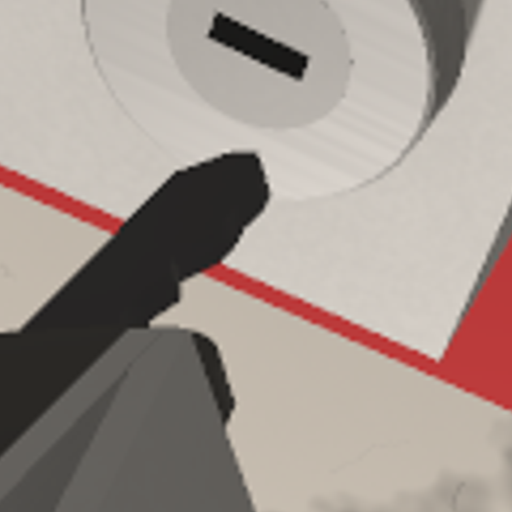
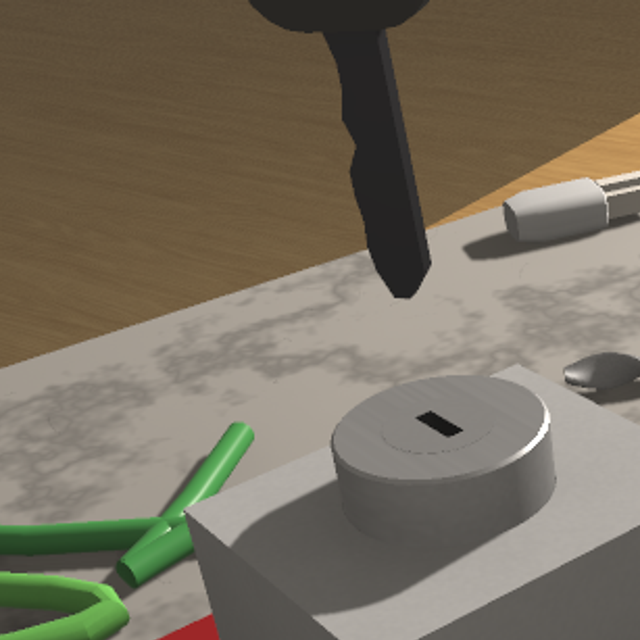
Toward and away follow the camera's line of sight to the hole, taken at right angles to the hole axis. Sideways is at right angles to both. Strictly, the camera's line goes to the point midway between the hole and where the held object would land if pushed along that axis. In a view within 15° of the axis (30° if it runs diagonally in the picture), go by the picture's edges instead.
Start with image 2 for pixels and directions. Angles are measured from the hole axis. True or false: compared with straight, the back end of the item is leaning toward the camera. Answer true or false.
true

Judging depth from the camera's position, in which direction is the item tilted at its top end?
Toward the camera's position

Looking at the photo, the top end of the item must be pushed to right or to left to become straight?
right

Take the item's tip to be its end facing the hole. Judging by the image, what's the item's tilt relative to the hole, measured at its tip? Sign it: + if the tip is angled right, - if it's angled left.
2°

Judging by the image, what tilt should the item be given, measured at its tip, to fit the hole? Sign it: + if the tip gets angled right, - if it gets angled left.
-2°

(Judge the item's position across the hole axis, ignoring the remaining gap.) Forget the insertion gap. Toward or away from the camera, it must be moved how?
Toward the camera

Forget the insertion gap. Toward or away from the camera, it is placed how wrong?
Too far away from the camera

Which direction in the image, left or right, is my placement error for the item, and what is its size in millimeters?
Left, 1.2 mm

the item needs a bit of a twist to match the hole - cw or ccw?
cw

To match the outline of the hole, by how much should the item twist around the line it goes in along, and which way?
Clockwise, 33°.

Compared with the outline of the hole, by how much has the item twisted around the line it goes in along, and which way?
Anticlockwise, 33°.
